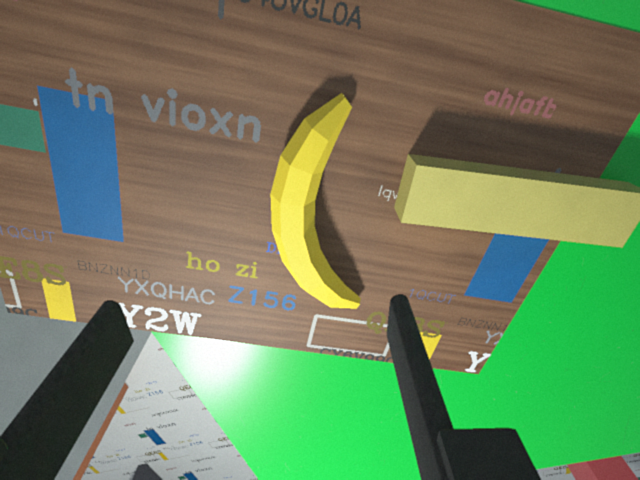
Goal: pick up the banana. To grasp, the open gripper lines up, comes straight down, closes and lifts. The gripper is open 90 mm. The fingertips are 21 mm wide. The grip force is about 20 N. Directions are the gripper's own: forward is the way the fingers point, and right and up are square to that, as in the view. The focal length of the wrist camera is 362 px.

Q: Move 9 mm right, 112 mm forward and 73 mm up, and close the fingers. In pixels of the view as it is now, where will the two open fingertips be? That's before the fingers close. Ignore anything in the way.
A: [203, 63] and [378, 61]

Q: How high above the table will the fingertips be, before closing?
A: 3 mm

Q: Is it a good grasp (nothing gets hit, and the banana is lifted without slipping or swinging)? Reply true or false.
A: false

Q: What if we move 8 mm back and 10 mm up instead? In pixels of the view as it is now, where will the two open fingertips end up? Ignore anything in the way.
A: [107, 317] and [394, 311]

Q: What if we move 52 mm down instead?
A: [162, 416] and [377, 412]

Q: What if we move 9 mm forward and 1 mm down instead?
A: [139, 306] and [383, 301]

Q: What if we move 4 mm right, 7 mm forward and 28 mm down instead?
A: [164, 362] and [388, 357]
